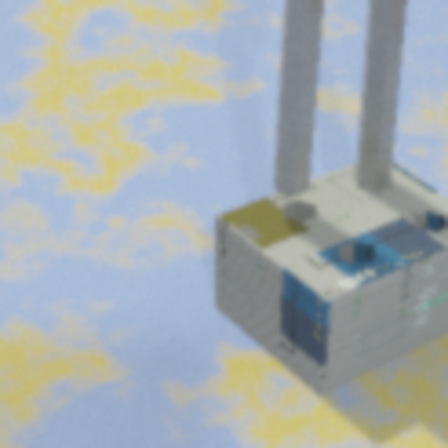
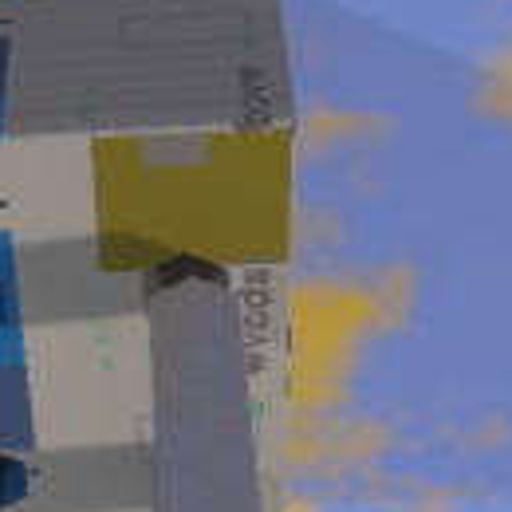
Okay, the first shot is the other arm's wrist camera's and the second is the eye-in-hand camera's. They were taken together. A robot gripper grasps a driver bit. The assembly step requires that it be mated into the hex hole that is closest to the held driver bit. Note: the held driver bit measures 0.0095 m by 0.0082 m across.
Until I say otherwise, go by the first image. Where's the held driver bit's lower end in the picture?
(290, 188)
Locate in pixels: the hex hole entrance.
(299, 210)
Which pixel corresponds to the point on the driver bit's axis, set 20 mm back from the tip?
(295, 112)
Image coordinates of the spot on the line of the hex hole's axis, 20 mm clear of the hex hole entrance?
(303, 138)
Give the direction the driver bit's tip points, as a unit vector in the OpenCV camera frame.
[-0.08, 0.79, 0.61]
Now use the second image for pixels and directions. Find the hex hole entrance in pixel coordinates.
(185, 293)
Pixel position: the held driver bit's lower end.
(193, 313)
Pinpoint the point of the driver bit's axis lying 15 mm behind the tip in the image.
(201, 424)
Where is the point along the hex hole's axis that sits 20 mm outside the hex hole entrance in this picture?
(191, 427)
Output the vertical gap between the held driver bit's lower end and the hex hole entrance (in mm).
7 mm
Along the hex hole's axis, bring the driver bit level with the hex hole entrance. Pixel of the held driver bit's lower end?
(191, 269)
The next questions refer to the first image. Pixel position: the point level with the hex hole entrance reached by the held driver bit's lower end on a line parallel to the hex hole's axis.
(289, 213)
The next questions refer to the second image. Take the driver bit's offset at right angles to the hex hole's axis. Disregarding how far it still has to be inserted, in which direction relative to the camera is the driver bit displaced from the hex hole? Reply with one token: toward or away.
toward
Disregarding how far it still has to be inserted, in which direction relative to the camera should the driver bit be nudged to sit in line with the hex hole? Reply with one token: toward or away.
away
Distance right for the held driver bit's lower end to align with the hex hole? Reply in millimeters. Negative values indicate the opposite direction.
-1
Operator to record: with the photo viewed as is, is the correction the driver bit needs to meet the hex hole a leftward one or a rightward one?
Leftward
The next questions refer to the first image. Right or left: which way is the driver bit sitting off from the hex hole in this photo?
left
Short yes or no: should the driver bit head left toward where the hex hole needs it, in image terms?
No
